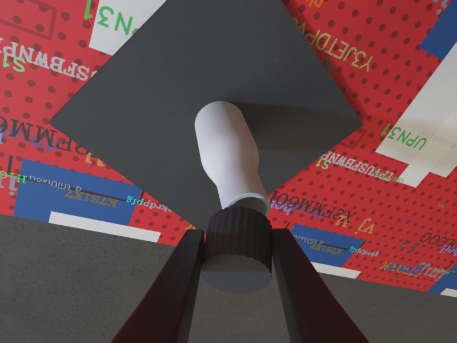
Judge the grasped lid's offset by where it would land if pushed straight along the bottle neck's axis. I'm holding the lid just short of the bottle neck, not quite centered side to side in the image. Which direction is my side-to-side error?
Leftward.
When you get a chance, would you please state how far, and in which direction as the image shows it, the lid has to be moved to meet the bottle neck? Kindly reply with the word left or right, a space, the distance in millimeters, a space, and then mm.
right 4.6 mm
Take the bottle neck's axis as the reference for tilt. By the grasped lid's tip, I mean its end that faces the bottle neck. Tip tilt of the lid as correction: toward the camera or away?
As correction, the tip should be tilted 3.3° away from the camera.
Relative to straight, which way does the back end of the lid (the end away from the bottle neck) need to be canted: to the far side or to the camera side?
Camera side
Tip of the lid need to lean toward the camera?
No
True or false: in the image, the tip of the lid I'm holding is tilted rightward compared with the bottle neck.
True
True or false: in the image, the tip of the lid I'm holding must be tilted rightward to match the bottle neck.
False
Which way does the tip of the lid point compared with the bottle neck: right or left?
Right
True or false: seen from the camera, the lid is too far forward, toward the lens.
False
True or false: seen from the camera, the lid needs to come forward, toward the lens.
True
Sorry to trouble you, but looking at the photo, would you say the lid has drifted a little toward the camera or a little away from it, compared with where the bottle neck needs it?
away
